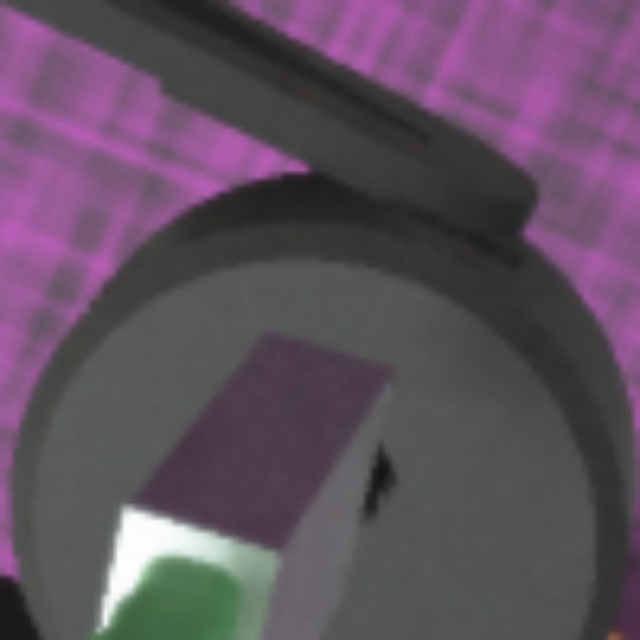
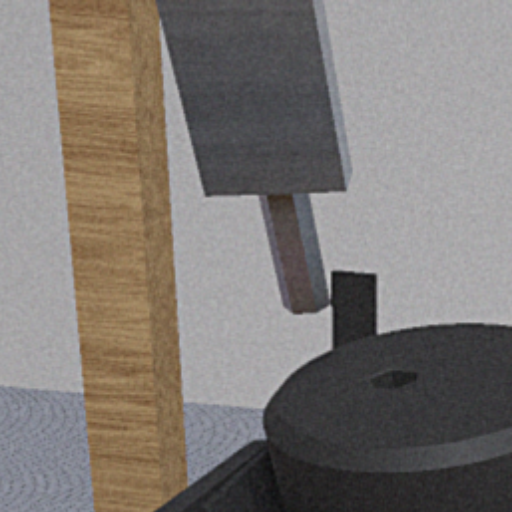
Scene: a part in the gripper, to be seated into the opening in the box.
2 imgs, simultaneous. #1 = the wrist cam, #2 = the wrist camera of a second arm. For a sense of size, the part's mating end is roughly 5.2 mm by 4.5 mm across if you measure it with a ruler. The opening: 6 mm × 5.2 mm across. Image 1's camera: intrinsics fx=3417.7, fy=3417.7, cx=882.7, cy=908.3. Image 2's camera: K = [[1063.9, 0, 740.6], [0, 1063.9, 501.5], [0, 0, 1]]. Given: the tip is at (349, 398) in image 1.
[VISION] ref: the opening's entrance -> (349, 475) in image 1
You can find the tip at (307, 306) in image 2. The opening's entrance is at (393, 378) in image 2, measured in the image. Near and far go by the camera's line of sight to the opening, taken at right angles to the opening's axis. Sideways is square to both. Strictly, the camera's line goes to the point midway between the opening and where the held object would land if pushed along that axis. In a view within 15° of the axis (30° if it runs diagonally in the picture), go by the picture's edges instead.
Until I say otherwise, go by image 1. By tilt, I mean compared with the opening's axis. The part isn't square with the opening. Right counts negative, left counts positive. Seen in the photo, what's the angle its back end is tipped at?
3°

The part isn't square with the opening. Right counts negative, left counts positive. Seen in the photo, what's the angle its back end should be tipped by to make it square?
-3°

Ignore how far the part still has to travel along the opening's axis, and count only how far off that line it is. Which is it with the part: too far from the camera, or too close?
Too close to the camera, 8 mm.

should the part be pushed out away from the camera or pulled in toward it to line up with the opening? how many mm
pushed out away from the camera, 8 mm

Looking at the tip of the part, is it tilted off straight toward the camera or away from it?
Toward

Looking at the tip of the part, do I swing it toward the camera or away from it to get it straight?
Away

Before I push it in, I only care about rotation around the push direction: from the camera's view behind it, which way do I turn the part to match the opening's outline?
Clockwise

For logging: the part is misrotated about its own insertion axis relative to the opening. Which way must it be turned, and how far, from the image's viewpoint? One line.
clockwise 20 degrees
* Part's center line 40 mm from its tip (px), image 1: (203, 621)
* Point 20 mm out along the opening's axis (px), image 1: (309, 572)
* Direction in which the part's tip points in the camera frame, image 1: [0.03, -0.41, 0.91]
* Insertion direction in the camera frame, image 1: [-0.03, -0.39, 0.92]
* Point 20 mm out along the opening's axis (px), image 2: (361, 212)
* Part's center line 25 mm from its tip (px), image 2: (258, 74)
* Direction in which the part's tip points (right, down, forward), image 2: [-0.03, 0.83, 0.56]
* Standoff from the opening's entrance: 10 mm
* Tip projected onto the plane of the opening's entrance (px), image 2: (326, 386)
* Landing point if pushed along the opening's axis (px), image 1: (367, 356)

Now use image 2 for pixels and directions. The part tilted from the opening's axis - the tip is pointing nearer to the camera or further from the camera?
Further

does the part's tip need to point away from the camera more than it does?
no

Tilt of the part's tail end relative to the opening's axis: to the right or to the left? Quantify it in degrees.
Right, 1°

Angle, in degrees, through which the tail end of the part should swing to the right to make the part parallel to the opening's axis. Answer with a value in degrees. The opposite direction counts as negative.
-1
